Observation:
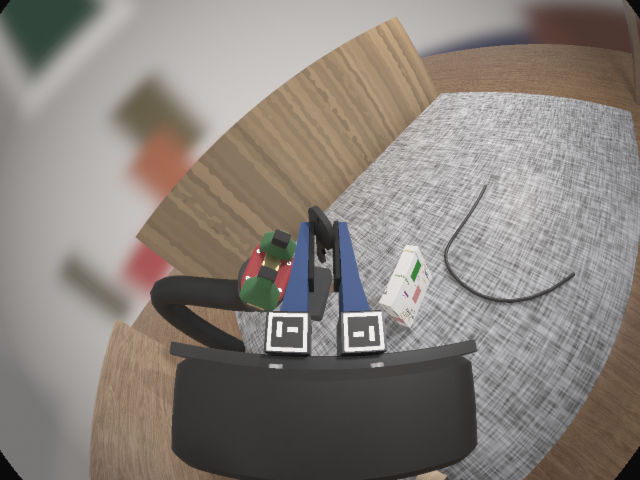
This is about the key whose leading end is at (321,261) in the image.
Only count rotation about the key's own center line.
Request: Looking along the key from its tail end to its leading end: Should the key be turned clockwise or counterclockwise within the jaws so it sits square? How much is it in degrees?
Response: 31° clockwise
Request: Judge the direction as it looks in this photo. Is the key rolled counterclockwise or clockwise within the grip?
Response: counterclockwise
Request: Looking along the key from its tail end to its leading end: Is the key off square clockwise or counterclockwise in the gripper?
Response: counterclockwise
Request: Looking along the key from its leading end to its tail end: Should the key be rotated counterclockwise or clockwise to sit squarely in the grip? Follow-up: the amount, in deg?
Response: 31° counterclockwise
